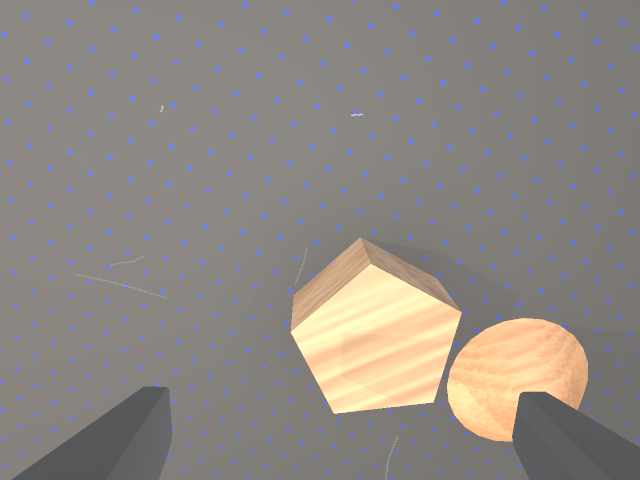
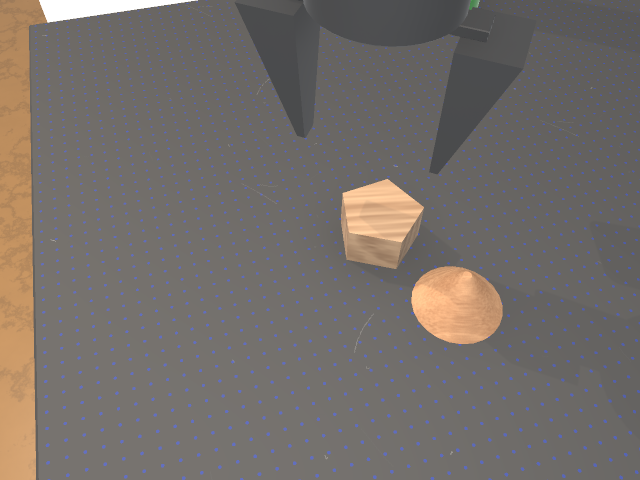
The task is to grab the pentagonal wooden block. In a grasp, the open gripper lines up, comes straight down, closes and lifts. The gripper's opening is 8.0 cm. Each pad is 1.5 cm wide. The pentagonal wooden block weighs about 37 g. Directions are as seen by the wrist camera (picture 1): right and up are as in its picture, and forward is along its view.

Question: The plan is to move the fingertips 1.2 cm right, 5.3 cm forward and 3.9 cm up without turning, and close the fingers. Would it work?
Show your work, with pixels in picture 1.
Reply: Open fingertips: (256, 242) and (485, 247)
Their height above the table: 1.3 cm
Way in: clear.
The fingers overlap it by 1.7 cm from their tips.
They meet a corner or a slope.
That's too steep for friction to hold.
Answer: No

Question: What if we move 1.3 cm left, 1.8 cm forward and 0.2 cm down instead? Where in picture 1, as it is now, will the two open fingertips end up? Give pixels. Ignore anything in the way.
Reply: (146, 394) and (441, 398)

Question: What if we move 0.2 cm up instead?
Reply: (170, 404) and (515, 408)

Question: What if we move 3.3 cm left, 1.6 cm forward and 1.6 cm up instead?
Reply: (64, 328) and (367, 333)

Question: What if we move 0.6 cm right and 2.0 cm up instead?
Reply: (198, 326) and (543, 331)
